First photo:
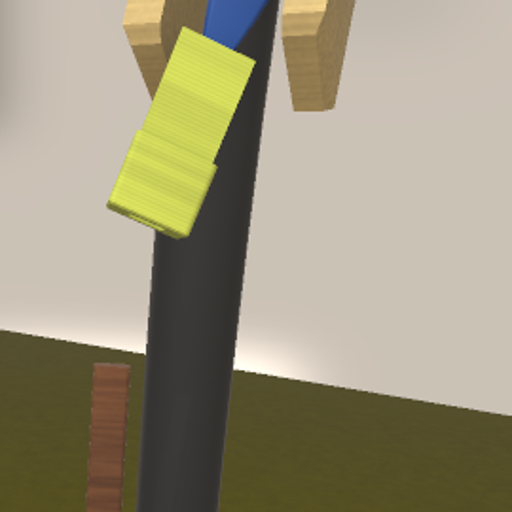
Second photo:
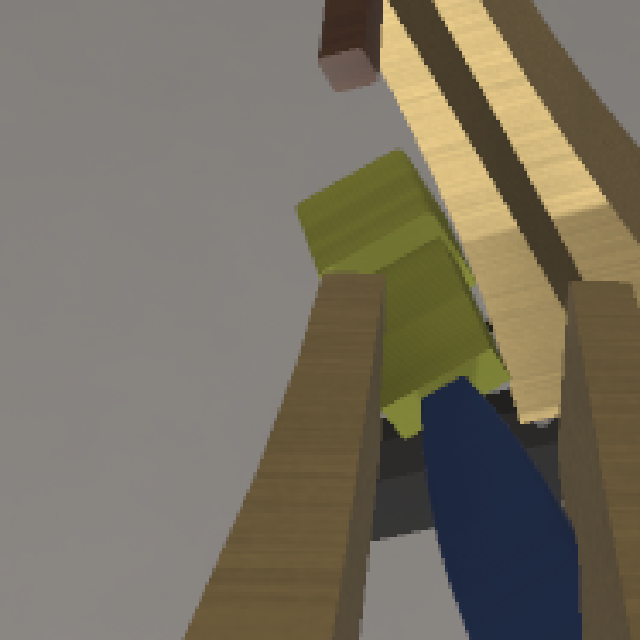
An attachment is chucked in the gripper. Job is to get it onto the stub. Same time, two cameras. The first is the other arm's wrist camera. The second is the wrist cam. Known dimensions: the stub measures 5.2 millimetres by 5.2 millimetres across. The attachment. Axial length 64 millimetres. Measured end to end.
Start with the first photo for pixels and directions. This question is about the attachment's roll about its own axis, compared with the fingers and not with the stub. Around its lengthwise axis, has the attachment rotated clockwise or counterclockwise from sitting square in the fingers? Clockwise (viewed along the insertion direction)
counterclockwise
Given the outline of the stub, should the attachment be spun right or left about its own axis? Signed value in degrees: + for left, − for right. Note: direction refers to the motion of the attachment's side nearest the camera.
1.7
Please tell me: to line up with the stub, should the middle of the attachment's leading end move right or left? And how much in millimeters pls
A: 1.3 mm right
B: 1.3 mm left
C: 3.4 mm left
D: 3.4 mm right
C
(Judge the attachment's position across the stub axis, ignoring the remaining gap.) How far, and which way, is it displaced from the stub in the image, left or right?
3.4 mm right
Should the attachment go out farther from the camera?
Yes
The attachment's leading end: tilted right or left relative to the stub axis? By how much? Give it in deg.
left, 19.3°
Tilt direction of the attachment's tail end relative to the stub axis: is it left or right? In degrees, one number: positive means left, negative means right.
-19.3
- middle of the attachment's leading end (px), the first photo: (145, 222)
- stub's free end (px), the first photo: (112, 364)
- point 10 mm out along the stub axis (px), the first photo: (116, 293)
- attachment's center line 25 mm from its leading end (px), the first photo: (220, 40)
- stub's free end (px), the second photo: (348, 70)
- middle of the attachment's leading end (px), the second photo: (371, 211)
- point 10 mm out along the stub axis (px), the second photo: (342, 138)
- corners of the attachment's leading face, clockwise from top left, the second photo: (291, 204), (400, 143), (447, 218), (344, 275)
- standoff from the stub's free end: 19.9 mm
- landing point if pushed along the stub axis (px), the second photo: (381, 69)
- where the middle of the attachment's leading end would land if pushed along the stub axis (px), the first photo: (135, 367)
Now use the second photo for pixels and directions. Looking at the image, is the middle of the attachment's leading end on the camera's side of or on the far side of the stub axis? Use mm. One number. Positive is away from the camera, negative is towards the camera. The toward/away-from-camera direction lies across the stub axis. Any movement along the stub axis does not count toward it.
-0.6
